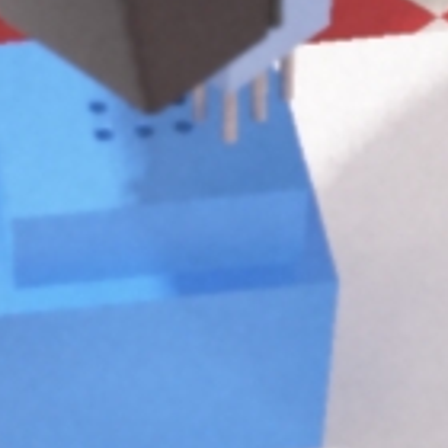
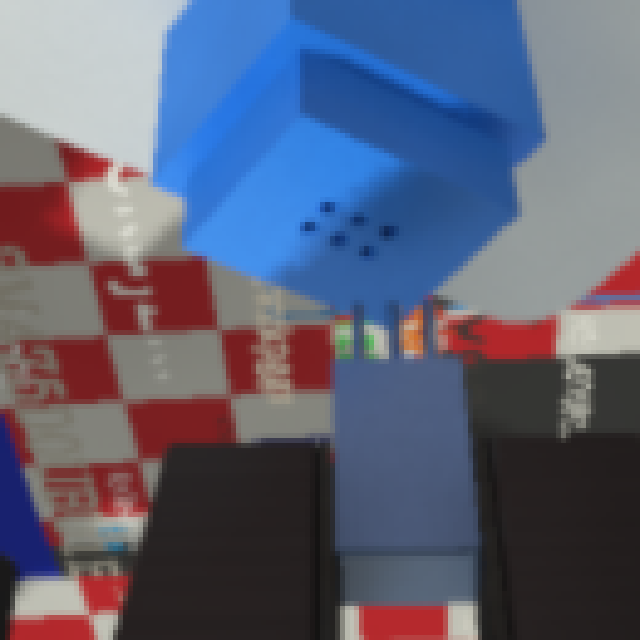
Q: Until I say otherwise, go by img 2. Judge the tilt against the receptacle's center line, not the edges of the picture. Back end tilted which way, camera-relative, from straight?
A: Toward the camera.
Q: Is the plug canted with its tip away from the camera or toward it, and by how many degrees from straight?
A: Tip away from the camera, 2°
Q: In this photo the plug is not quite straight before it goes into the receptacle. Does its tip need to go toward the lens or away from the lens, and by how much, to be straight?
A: Toward the lens, 2°
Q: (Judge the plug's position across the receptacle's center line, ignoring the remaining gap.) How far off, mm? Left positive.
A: -3 mm
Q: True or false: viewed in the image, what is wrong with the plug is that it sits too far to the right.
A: True
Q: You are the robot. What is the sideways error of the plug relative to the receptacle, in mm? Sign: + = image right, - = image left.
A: +3 mm
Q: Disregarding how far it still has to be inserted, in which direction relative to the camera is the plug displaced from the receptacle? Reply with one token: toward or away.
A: away
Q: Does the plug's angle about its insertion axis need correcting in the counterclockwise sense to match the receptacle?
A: No.
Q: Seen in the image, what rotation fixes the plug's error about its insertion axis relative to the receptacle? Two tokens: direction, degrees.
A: clockwise 36
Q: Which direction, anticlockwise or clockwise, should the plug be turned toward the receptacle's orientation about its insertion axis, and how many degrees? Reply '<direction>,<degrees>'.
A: clockwise,36
